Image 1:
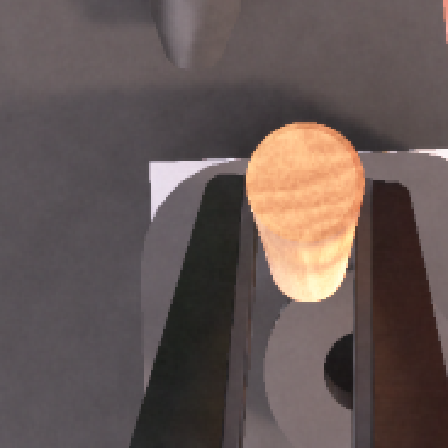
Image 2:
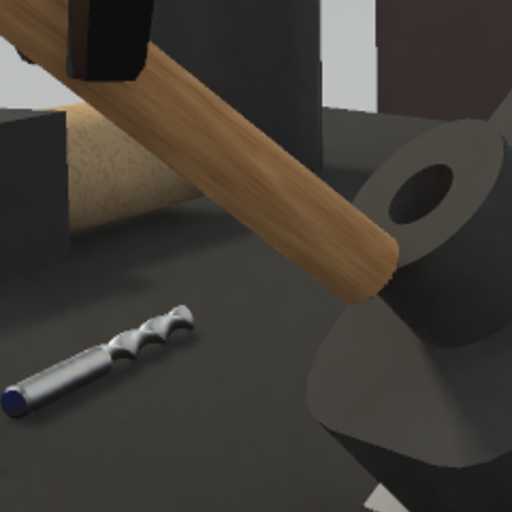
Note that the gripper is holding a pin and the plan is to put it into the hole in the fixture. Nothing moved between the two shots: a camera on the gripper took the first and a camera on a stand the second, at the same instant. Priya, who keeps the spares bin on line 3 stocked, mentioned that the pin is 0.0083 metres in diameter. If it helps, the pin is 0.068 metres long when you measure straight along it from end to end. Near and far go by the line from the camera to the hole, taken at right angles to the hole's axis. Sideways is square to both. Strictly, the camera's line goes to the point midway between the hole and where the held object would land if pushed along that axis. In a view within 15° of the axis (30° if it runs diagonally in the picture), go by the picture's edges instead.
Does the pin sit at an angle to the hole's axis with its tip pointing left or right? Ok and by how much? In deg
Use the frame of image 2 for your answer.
7° right
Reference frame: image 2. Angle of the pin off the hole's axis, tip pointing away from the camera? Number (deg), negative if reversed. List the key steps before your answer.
If it were straight, the pin would be seen about 59° from end-on
It's seen about 58° from end-on
Its rear end leans 59 - 58 = 1° closer to the camera, so its tip points farther from the camera
=> 1
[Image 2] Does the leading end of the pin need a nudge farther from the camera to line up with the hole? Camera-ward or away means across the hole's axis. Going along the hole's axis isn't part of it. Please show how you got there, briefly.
Tip at (372, 273), hole at (420, 194)
Gap along the axis ≈ 2.2 mm
Pushed straight in, it lands at (384, 286)
Its miss has a component of 43.2 px closer to the camera
Scale that way ≈ 4.8 px/mm
Offset = 43.2 / 4.8 = 9.0 mm
=> yes
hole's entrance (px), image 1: (362, 371)
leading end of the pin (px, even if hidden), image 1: (308, 263)
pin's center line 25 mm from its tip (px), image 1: (307, 241)
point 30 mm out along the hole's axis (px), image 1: (371, 407)
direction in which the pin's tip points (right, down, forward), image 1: [0.02, 0.32, 0.95]
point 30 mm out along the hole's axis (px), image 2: (248, 3)
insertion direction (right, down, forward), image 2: [0.55, 0.65, 0.52]
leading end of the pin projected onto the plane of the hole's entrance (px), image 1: (308, 262)
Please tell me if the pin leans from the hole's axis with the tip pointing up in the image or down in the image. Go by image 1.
down
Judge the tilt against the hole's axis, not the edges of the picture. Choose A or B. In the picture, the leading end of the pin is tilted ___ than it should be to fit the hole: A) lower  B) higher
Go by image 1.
A
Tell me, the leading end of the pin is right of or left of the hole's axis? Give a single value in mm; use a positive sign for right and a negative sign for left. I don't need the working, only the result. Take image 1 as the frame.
-5.9
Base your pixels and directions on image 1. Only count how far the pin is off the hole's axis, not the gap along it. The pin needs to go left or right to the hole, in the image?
Right
